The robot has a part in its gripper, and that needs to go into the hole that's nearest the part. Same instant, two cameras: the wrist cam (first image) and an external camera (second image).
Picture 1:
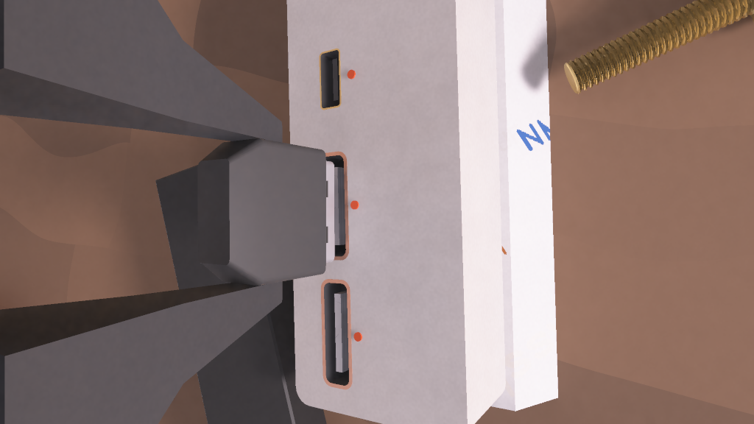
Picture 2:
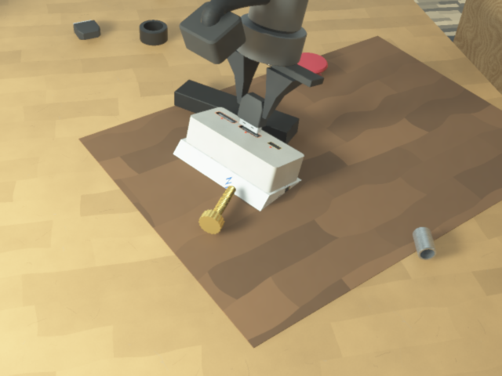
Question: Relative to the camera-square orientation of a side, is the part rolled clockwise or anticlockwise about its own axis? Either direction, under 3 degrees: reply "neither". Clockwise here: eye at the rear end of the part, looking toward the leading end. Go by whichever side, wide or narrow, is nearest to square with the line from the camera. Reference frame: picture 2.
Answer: Clockwise
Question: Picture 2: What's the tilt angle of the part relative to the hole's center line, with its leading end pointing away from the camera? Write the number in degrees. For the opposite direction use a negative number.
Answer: 0
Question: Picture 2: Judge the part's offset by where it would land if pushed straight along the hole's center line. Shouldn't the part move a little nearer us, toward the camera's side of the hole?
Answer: Yes
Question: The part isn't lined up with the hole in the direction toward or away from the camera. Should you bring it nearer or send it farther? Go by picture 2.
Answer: Nearer
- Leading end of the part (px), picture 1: (324, 211)
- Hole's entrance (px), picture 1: (333, 206)
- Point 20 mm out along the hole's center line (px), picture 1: (271, 205)
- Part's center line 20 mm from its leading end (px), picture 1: (259, 211)
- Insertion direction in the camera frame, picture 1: [0.53, 0.00, 0.85]
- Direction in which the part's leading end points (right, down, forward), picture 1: [0.53, 0.00, 0.85]
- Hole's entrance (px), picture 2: (249, 131)
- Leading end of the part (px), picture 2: (249, 127)
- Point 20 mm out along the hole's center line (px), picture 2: (254, 111)
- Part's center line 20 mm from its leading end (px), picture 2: (254, 107)
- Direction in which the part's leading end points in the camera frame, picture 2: [-0.22, 0.83, 0.51]
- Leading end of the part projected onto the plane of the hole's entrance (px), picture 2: (249, 130)
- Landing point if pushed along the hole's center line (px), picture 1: (332, 211)
